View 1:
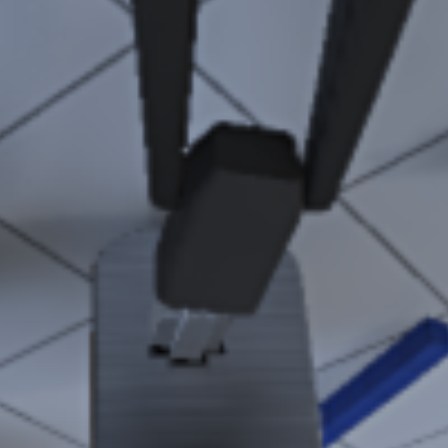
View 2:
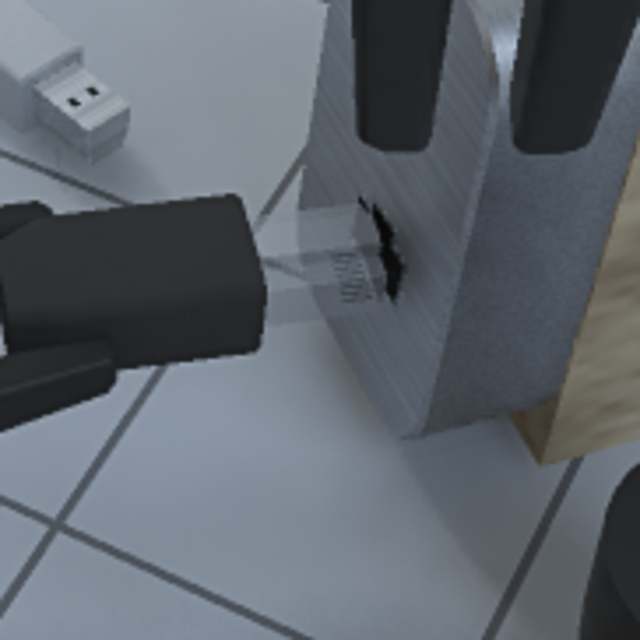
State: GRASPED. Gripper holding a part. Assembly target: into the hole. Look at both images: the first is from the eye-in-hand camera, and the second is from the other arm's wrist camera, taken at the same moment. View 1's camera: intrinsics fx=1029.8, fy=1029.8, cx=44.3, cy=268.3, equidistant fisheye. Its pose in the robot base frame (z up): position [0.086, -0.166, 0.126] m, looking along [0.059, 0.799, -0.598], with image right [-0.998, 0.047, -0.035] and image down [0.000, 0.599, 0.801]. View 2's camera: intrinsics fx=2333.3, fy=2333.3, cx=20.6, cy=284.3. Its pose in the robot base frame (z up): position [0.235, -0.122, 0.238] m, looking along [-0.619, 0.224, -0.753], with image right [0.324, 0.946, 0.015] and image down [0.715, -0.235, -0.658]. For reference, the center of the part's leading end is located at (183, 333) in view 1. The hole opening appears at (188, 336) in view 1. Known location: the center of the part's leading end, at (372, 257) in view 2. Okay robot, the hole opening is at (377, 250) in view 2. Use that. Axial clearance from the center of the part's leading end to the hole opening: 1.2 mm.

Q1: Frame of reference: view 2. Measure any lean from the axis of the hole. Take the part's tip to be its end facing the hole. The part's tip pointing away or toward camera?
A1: toward

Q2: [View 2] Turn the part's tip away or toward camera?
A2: away

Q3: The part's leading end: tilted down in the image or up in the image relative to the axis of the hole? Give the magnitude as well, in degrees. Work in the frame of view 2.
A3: down, 7°

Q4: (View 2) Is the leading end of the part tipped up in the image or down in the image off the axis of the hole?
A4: down

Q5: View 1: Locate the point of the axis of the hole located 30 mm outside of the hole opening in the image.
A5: (201, 225)

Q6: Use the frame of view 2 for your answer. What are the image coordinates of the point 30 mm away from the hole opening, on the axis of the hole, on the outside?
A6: (144, 309)

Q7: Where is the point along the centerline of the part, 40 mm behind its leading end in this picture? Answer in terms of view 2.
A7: (43, 298)

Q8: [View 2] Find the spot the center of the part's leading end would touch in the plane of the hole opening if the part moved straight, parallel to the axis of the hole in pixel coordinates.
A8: (381, 254)

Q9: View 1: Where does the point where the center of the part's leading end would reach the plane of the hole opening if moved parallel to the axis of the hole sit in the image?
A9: (182, 337)
